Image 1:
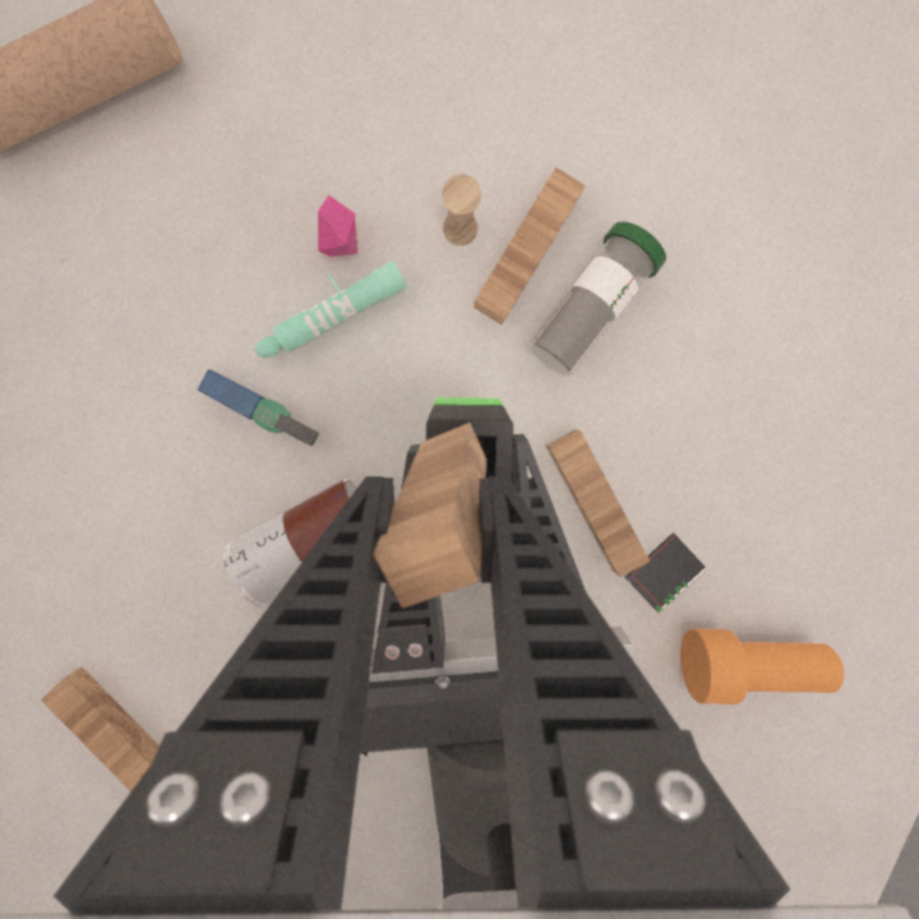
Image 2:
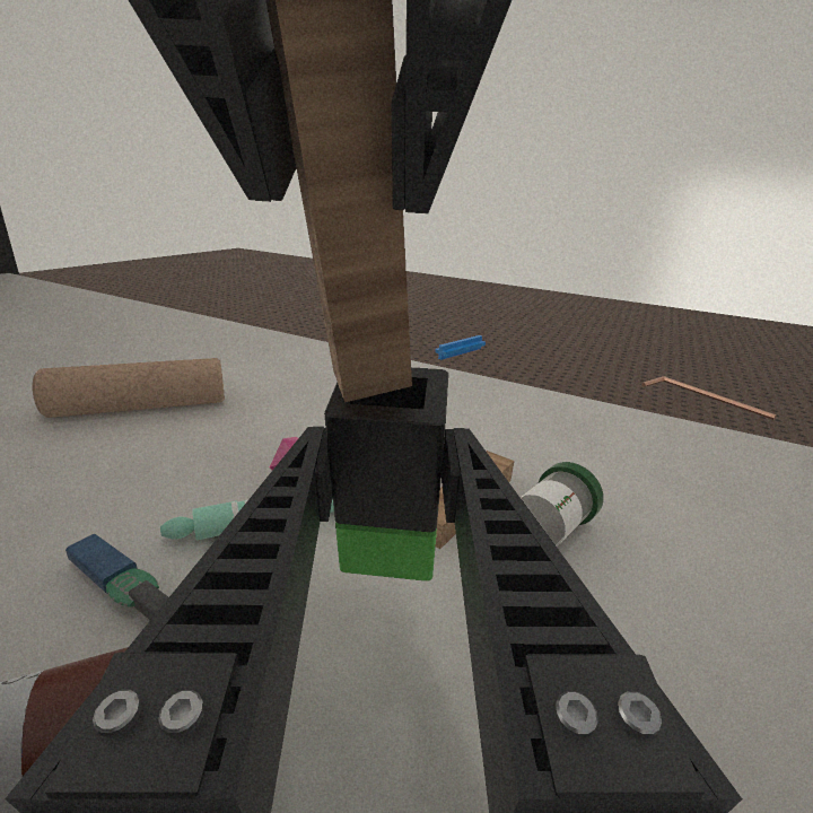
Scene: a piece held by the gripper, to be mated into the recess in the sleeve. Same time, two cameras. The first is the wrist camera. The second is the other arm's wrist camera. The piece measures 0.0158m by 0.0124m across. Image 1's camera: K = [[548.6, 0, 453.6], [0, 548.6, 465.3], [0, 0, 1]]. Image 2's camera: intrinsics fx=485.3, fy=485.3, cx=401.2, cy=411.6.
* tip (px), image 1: [453, 450]
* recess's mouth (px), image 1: [469, 456]
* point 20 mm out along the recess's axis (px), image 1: [470, 473]
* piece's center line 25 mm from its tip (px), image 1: [446, 480]
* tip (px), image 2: [371, 378]
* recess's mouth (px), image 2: [390, 390]
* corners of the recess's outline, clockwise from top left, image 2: [360, 373], [427, 378], [423, 409], [349, 403]
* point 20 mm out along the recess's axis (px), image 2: [390, 310]
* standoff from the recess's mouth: 1 mm
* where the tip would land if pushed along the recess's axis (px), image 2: [371, 384]
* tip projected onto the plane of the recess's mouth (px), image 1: [454, 449]
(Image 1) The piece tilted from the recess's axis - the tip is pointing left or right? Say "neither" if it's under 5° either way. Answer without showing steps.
neither
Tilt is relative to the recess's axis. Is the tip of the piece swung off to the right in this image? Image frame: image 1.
Yes.
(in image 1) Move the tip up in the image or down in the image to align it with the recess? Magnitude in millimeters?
2 mm down
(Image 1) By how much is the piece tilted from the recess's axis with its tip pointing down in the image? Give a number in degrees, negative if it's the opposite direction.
-6
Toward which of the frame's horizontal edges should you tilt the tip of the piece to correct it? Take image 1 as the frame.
Toward the bottom edge
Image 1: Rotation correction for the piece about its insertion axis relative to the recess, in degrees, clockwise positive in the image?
+24
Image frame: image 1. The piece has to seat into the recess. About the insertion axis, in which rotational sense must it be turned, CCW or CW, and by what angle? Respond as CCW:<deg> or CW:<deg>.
CW:24
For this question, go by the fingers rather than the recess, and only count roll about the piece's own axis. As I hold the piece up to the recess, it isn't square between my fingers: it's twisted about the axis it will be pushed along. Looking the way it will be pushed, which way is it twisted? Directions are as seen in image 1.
Counterclockwise
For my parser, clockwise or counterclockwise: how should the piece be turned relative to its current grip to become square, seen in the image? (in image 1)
clockwise
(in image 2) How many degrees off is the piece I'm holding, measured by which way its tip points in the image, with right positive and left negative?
4°
